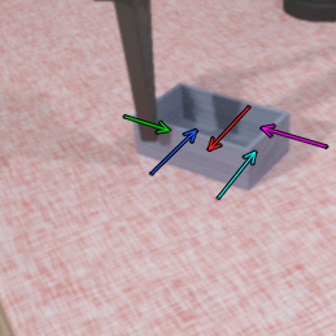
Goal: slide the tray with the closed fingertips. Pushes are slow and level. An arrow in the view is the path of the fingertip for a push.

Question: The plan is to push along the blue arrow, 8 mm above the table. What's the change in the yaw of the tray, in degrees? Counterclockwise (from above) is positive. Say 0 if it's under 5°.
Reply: -37
